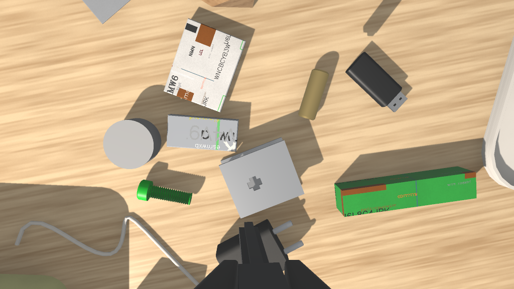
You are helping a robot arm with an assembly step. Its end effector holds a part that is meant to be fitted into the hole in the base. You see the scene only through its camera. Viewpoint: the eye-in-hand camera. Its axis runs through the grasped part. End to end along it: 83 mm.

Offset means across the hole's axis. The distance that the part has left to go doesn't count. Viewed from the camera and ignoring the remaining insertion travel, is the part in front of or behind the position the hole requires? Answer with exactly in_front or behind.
behind

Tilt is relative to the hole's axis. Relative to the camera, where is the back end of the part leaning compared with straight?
Toward the camera

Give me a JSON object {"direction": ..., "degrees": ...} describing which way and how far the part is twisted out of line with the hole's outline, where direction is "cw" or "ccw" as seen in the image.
{"direction": "cw", "degrees": 21}

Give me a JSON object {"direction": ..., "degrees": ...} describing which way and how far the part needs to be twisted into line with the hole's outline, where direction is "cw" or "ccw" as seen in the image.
{"direction": "ccw", "degrees": 21}

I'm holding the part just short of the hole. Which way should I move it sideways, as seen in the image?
Right.

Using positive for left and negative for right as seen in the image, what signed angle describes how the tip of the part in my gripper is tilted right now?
3°

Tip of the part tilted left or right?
Left

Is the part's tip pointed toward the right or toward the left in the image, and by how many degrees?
Toward the left, 3°
